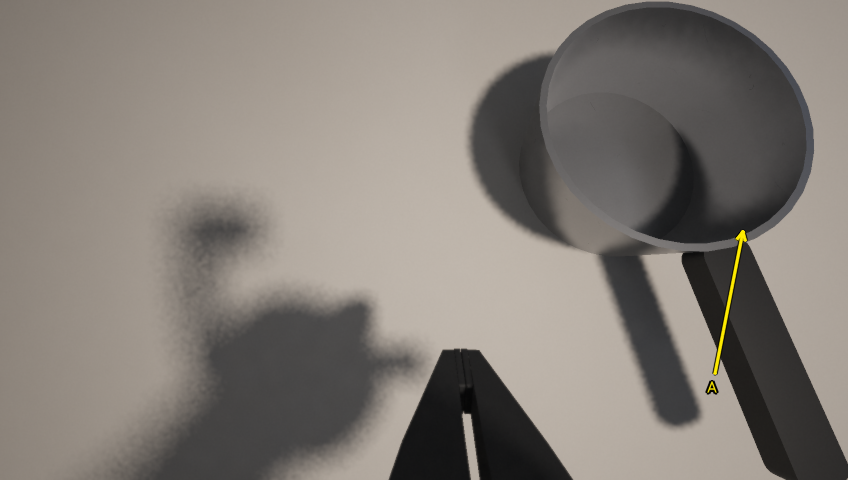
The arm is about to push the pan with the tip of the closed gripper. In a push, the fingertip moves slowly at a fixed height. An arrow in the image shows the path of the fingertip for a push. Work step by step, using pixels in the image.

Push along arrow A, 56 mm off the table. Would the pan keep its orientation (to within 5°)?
Center of mass: (632, 162)
Path: (715, 373) to (742, 231)
Looking along the push, its line passes 42 mm right of the center of mass.
Pushing on the right turns it counterclockwise.
Answer: No
